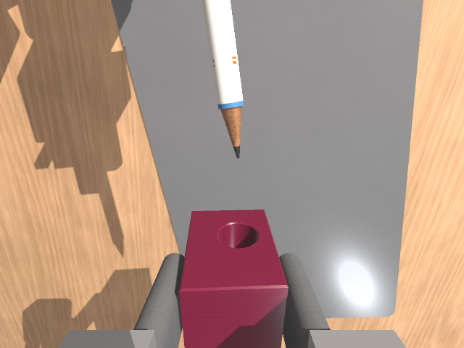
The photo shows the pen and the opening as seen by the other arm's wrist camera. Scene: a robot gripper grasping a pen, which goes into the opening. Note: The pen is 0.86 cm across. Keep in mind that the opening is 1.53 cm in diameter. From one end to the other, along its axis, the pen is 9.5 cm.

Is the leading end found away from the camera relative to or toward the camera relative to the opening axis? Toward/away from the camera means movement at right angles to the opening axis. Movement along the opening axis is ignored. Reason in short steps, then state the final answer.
Leading end at x=238, y=158, opening at x=237, y=234
Gap along the axis ≈ 28.5 mm
Pushed straight in, it lands at x=237, y=224
Its miss has a component of 9.4 px away from the camera
Scale that way ≈ 1.52 px/mm
Offset = 9.4 / 1.52 = 6.2 mm
Final answer: Away

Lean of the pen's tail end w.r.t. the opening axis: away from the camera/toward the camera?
Away

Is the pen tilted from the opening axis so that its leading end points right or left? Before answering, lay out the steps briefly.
Leading end at x=238, y=158
30 mm back along its center line: x=225, y=69
If it were straight, that would be at x=240, y=67
The difference has a component of 14.6 px left
At about 3.14 px/mm, that's 14.6 / 3.14 = 4.6 mm
Its tail end leans asin(4.6 / 30) = 9° that way, so its leading end points right
Final answer: Right
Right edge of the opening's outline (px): x=258, y=234
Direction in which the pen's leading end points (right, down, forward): [0.14, 0.94, 0.30]
